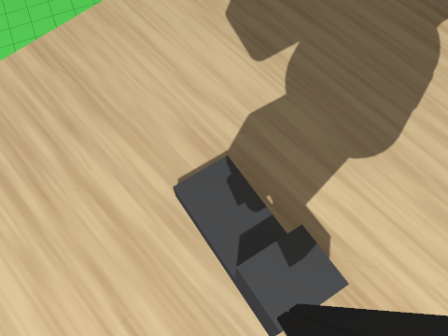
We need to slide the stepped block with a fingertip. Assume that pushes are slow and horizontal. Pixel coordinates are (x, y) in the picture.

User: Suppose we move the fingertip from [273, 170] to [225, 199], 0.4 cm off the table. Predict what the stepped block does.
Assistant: It slides, and turns counterclockwise by about 20° (seen from above).
